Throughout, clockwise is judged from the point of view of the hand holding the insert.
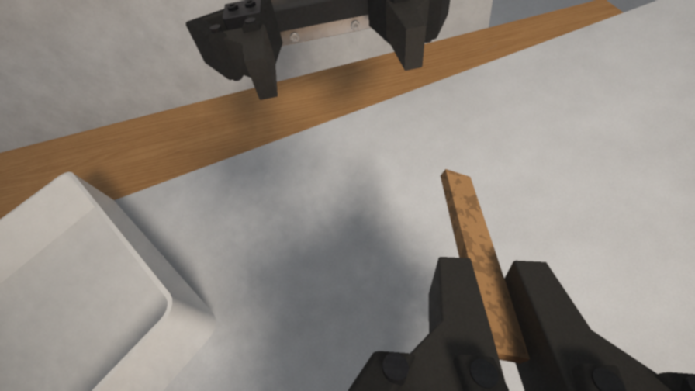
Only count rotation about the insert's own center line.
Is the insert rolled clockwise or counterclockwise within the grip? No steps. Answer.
Clockwise

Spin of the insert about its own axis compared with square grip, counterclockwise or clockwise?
Clockwise
